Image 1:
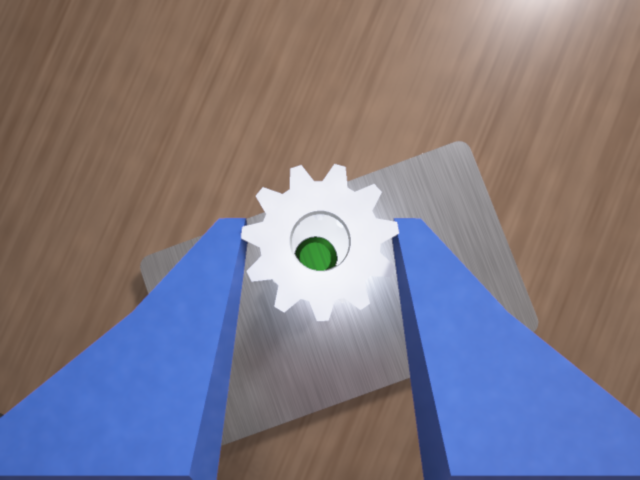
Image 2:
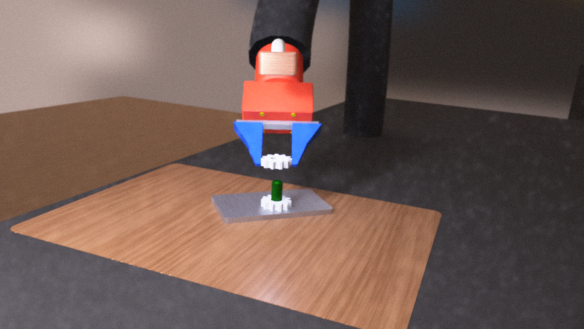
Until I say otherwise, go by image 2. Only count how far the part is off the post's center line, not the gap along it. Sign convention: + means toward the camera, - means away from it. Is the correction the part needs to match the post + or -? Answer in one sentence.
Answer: The correction is -.
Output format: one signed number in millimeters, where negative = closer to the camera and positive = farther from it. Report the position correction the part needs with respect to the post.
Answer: 3
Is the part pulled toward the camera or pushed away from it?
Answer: pulled
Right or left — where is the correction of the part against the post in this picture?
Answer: Right
